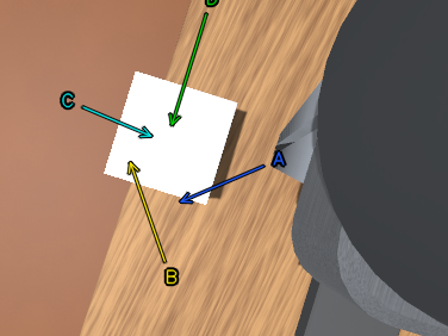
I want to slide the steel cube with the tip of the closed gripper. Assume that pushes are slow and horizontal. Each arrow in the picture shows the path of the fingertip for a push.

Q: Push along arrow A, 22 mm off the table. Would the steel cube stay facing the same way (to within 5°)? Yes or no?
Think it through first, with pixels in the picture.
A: The push goes from (263, 166) to (181, 201).
In the picture, it goes mostly left.
The center of mass is at (168, 141).
The push's line passes below the center of mass.
Pushing left, below the center of mass, turns it clockwise.
Answer: No
